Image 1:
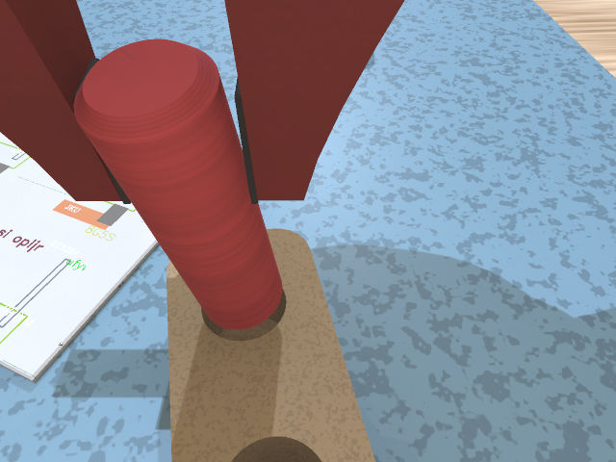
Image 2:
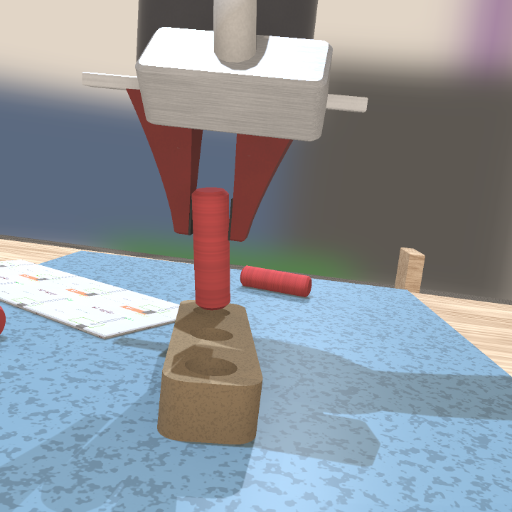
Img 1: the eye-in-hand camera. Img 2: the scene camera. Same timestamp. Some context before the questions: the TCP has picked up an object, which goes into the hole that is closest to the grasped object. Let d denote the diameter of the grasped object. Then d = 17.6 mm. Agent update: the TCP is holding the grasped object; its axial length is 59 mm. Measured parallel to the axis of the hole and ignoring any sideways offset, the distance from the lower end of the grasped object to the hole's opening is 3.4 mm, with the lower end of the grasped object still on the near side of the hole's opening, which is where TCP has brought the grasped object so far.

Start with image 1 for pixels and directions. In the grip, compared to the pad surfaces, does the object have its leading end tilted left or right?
right
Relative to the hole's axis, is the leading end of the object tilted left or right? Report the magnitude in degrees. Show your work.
Leading end at (243, 294)
50 mm back along its center line: (166, 129)
If it were straight, that would be at (207, 87)
The difference has a component of 46.2 px left
At about 7.46 px/mm, that's 46.2 / 7.46 = 6.2 mm
Its top leans asin(6.2 / 50) = 7° that way, so its leading end points right
=> right, 7 degrees
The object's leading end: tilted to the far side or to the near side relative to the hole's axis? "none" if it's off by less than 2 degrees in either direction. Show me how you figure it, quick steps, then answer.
Leading end at (243, 294)
50 mm back along its center line: (166, 129)
If it were straight, that would be at (207, 87)
The difference has a component of 29.8 px to the near side
At about 3.92 px/mm, that's 29.8 / 3.92 = 7.6 mm
Its top leans asin(7.6 / 50) = 9° that way, so its leading end points to the far side
=> far side
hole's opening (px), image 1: (243, 303)
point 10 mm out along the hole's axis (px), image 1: (238, 275)
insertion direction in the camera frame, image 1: [0.01, 0.69, 0.72]
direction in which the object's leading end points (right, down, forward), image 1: [0.09, 0.55, 0.83]
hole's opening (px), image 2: (211, 311)
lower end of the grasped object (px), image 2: (213, 304)
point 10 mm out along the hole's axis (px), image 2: (213, 292)
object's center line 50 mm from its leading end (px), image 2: (210, 208)
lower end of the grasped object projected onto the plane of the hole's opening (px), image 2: (212, 311)
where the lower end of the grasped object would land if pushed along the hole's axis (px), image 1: (245, 303)
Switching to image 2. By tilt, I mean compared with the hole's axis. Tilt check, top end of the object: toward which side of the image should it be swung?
Right
